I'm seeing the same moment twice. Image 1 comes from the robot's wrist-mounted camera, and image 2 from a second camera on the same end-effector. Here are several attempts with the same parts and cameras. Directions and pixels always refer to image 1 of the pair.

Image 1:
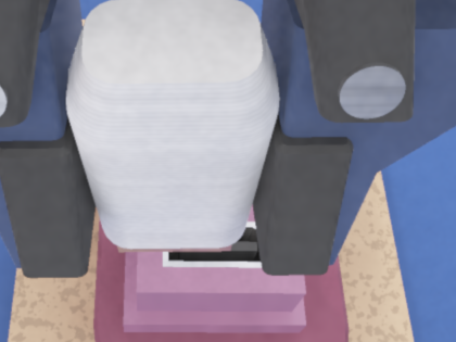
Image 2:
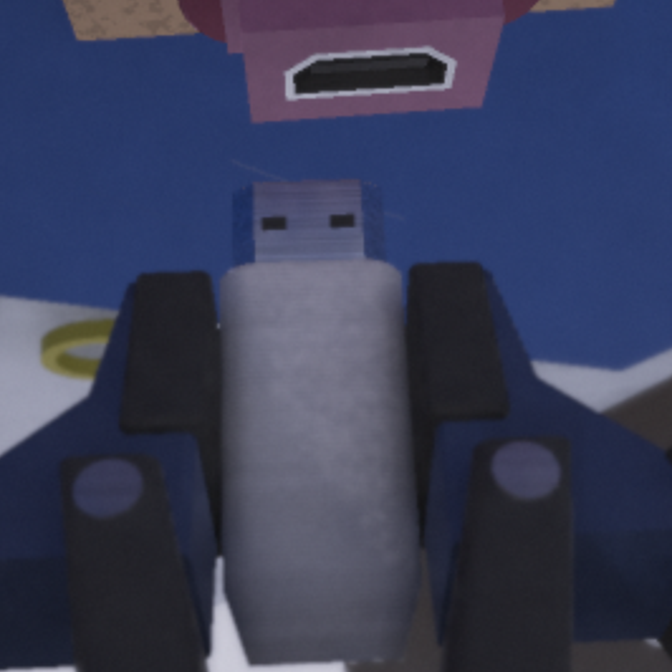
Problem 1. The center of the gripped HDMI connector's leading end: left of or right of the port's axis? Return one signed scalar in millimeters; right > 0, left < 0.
-6.2
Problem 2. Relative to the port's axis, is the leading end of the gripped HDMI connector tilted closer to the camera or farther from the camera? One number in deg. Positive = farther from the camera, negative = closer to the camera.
3
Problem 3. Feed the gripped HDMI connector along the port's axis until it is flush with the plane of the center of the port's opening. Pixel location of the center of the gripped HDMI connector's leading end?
(171, 261)
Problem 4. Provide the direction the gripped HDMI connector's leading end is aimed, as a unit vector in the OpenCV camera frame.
[0.01, 0.49, 0.87]

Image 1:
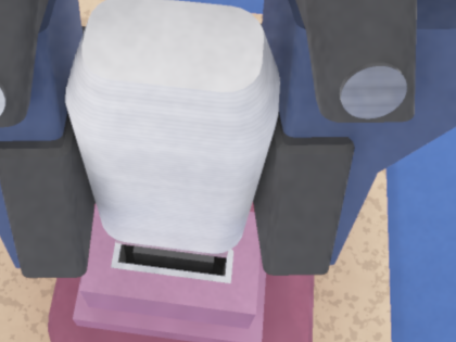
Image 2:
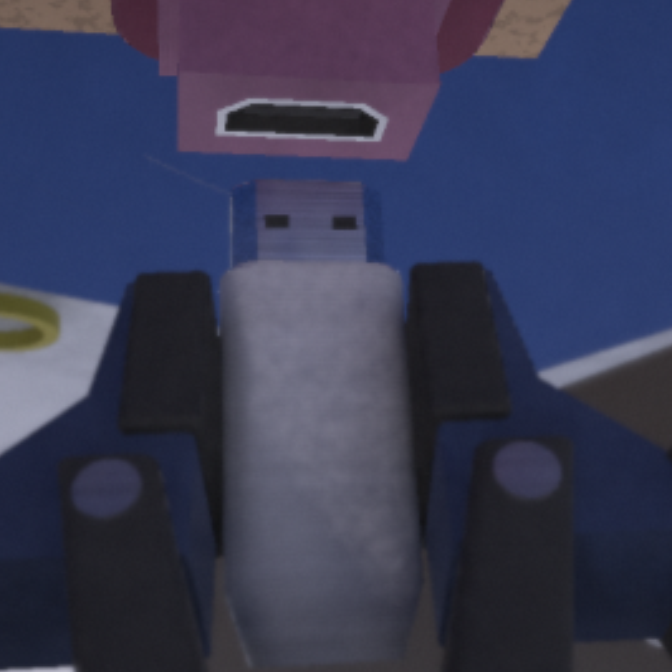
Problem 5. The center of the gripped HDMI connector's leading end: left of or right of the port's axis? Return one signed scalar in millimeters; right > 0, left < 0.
0.0
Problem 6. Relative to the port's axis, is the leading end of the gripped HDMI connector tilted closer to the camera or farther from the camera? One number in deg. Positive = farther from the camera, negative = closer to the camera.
0
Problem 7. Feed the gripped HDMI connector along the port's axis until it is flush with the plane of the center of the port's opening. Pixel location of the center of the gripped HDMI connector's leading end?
(173, 251)
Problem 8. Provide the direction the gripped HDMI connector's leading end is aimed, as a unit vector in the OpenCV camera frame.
[0.01, 0.48, 0.88]

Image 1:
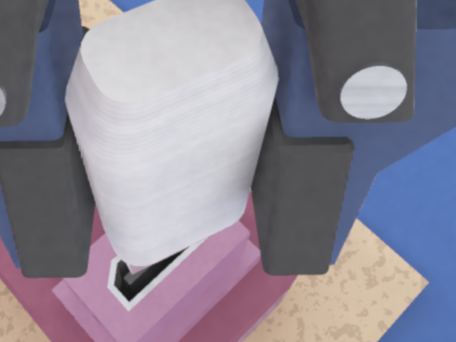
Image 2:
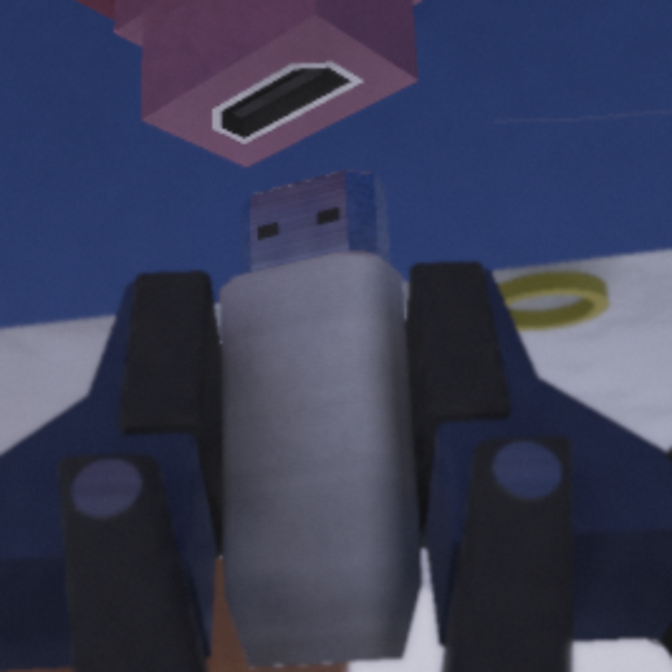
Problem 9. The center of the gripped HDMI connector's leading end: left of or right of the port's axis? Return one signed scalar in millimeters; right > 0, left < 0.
2.6
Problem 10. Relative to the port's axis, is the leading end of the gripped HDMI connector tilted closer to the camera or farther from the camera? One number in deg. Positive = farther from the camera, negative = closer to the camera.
0
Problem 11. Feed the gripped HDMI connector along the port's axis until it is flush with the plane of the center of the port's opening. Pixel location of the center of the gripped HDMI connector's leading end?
(174, 255)
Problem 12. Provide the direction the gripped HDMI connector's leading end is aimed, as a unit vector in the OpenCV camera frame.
[0.01, 0.49, 0.87]

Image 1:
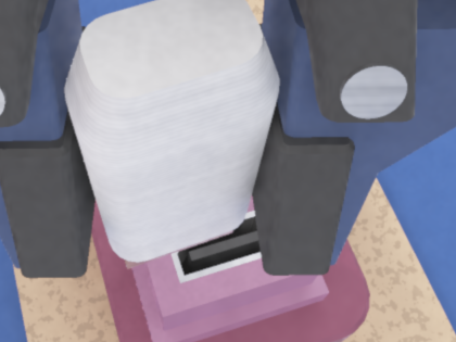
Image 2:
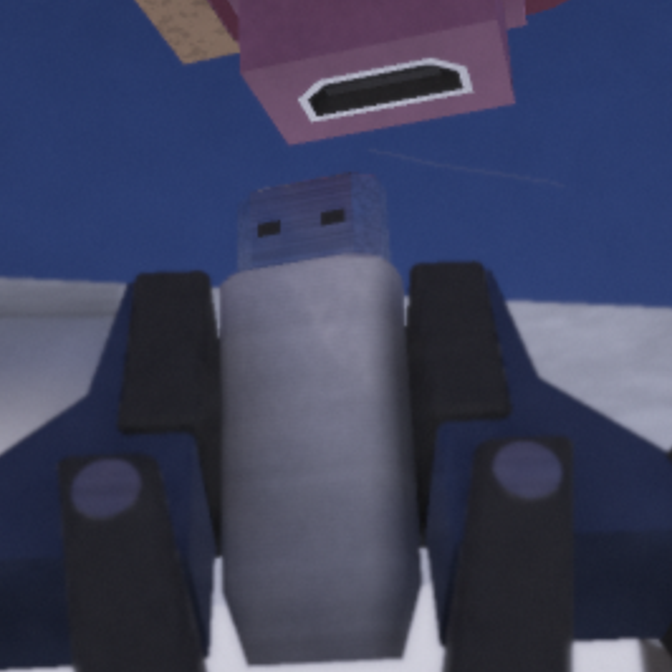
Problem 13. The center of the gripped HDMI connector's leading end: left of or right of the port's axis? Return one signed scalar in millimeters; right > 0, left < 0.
-7.2
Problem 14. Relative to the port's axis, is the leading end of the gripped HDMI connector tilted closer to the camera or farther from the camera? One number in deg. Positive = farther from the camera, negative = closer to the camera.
0
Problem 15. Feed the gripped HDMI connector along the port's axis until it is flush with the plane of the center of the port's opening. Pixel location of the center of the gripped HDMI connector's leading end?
(174, 256)
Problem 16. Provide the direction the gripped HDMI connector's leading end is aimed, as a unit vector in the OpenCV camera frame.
[0.02, 0.49, 0.87]
